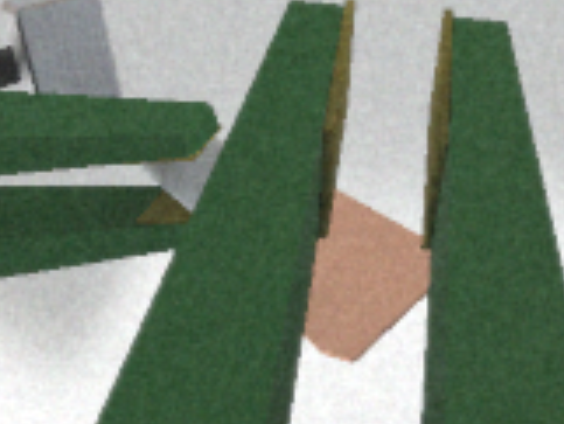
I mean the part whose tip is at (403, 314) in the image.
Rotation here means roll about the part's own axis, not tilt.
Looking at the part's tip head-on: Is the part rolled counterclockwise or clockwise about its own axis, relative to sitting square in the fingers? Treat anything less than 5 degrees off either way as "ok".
counterclockwise

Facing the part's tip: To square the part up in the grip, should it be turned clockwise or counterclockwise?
clockwise

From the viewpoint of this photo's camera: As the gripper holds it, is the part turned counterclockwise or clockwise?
counterclockwise

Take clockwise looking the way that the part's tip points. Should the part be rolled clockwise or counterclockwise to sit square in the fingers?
counterclockwise
